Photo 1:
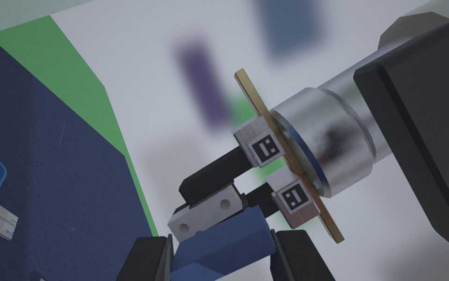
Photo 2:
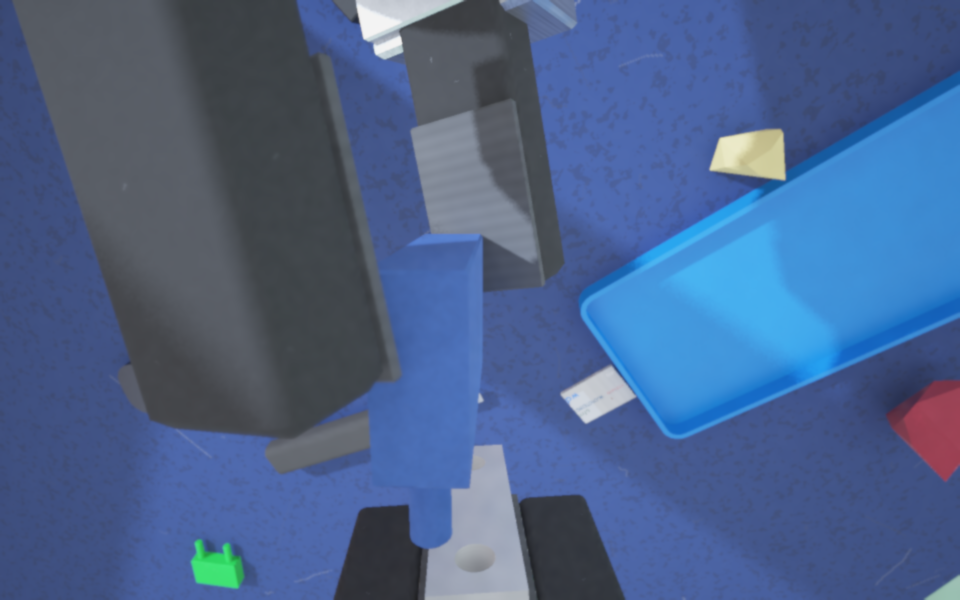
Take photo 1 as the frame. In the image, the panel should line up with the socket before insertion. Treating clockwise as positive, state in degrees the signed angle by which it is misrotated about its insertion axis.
+5°
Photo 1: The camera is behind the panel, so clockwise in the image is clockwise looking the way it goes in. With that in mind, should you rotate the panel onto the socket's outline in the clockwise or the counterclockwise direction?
Rotate it in the counterclockwise direction.
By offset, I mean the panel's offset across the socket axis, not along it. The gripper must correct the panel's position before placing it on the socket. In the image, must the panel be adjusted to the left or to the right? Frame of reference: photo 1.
To the left
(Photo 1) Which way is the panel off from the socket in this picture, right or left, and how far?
Right, 11.8 mm
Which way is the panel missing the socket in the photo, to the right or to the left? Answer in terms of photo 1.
It's missing it to the right.
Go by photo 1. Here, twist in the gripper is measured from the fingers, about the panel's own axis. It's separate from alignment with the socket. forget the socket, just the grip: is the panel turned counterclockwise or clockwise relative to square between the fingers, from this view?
counterclockwise
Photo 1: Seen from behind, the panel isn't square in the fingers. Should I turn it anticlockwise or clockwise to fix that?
clockwise
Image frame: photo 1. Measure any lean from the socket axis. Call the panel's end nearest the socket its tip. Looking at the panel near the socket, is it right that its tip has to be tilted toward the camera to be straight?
Yes
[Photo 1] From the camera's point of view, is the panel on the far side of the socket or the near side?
The near side
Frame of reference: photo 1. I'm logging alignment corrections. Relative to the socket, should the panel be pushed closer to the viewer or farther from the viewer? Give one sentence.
It should be pushed farther from the viewer.
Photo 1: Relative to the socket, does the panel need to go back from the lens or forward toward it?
Back from the lens, 4.6 mm.
